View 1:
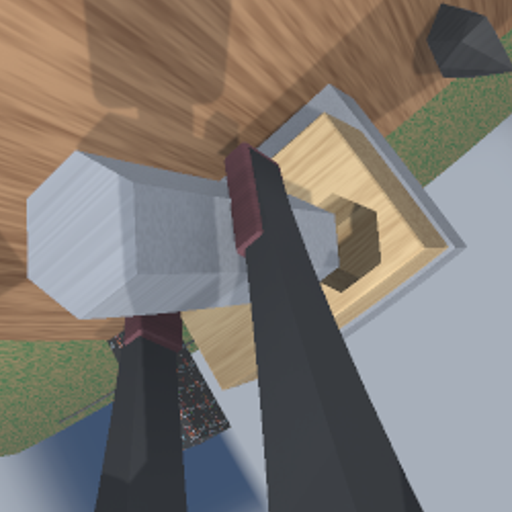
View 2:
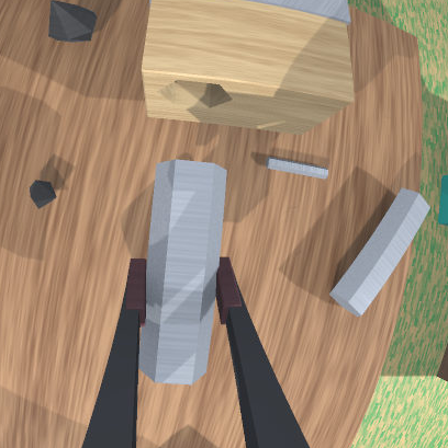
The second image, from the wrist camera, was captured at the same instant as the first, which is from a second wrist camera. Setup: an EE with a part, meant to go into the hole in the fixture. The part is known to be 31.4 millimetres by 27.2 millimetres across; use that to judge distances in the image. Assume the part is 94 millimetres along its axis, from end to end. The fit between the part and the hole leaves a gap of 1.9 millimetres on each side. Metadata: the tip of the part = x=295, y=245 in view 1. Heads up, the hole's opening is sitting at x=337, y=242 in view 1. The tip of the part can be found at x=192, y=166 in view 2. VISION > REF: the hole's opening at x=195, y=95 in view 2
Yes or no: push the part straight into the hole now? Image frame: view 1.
Yes. It's lined up and straight, so guide it straight in.
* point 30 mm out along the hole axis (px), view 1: x=302, y=241
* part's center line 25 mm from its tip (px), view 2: x=187, y=223
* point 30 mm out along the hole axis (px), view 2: x=189, y=157
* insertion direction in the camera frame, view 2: [0.09, -0.99, 0.11]
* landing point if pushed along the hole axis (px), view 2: x=197, y=95
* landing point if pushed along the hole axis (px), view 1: x=335, y=246
